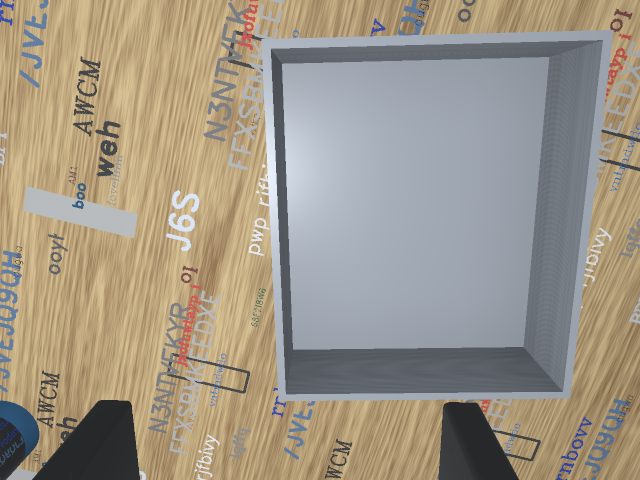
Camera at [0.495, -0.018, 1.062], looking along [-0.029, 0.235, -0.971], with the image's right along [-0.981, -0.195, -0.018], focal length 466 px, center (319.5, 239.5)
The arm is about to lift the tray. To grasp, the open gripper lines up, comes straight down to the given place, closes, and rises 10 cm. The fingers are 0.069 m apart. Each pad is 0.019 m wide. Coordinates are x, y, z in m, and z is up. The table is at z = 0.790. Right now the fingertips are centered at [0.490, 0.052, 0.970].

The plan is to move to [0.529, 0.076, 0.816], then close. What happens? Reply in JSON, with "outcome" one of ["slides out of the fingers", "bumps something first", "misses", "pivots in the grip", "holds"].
{"outcome": "holds"}

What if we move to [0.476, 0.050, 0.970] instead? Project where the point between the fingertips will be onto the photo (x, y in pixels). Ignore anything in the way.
[349, 448]

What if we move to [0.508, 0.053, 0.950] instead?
[228, 385]
